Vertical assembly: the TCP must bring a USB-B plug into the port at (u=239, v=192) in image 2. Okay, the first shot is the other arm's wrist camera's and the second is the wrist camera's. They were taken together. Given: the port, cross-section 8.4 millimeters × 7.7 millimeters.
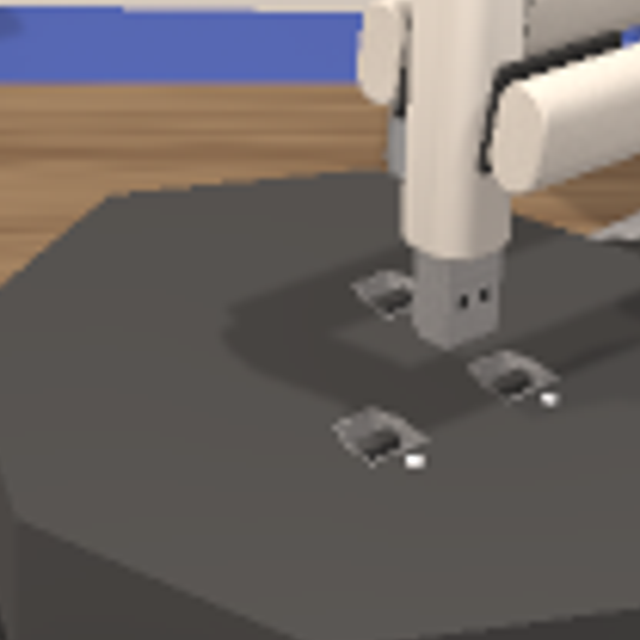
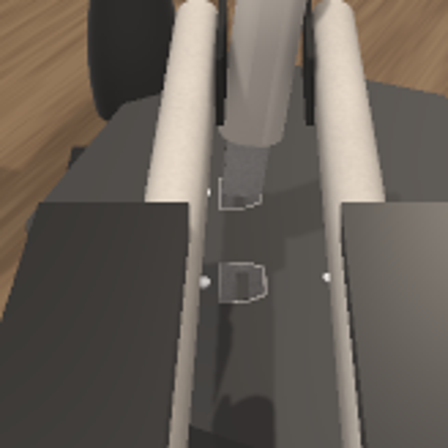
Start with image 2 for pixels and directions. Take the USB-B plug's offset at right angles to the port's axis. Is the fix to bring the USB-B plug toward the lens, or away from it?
Away from the lens, 10.3 mm.
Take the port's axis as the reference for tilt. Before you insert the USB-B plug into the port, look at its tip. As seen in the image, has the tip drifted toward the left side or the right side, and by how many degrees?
The left side, 8 degrees
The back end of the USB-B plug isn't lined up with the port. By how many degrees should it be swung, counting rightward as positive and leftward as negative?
-8°
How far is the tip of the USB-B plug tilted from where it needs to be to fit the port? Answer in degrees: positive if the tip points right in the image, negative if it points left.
-8°
